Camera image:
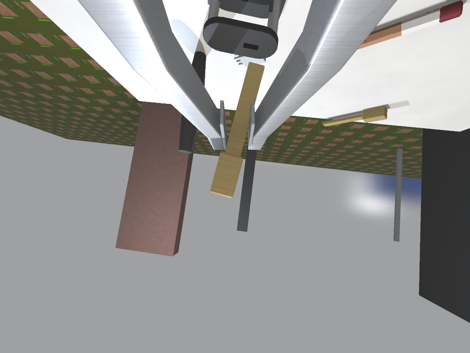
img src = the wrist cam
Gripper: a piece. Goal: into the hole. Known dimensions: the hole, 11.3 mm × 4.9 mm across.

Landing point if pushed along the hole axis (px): (260, 35)
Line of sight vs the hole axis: 51°
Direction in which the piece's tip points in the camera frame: [0.26, -0.96, -0.04]
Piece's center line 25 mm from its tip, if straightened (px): (252, 100)
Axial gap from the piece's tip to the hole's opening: 22.0 mm
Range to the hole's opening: 18.2 cm
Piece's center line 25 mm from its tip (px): (247, 101)

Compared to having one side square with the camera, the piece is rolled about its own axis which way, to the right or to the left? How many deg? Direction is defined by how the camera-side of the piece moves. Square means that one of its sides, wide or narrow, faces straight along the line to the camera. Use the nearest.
4° left
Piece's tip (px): (256, 64)
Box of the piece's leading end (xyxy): [250, 62, 263, 67]

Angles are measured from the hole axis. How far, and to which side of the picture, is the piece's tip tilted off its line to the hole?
8° to the right
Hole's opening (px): (250, 46)

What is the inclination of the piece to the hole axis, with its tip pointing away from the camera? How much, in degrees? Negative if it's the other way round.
-9

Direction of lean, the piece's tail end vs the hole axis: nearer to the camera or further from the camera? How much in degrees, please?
9° further

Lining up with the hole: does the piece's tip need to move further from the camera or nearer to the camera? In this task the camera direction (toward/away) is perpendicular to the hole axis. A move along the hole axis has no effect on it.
Further

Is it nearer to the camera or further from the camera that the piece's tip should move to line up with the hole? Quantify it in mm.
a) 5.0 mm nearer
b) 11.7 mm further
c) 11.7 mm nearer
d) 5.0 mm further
b
